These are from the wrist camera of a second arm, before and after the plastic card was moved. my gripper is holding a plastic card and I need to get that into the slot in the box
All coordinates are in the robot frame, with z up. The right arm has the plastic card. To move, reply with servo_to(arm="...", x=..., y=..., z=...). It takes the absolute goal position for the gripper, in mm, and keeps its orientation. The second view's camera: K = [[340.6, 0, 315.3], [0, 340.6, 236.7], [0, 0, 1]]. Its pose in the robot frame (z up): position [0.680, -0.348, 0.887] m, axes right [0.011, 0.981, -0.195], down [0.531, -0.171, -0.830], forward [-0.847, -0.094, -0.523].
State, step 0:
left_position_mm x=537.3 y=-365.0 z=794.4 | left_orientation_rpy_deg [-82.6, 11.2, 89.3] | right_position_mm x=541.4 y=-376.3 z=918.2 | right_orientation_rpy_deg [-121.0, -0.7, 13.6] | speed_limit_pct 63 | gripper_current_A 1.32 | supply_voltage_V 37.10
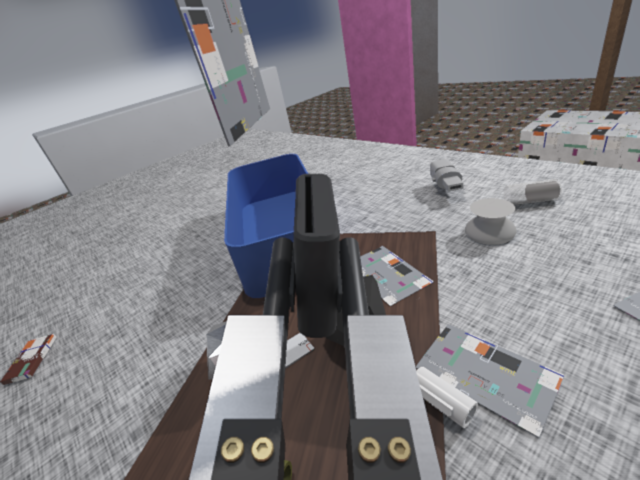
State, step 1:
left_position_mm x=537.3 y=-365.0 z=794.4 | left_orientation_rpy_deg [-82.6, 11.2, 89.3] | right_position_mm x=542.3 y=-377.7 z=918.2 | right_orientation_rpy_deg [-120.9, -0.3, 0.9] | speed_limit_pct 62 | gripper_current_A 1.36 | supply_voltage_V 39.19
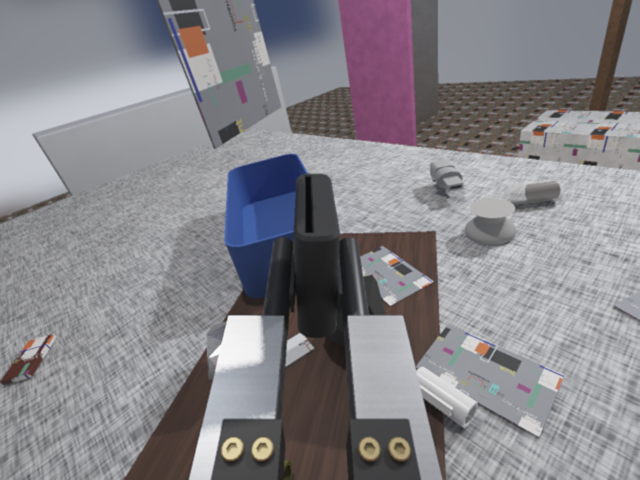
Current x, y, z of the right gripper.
x=542.3 y=-377.7 z=918.2
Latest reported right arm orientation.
[-120.9, -0.3, 0.9]
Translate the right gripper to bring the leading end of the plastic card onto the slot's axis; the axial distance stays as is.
servo_to(arm="right", x=550.7, y=-355.4, z=913.8)
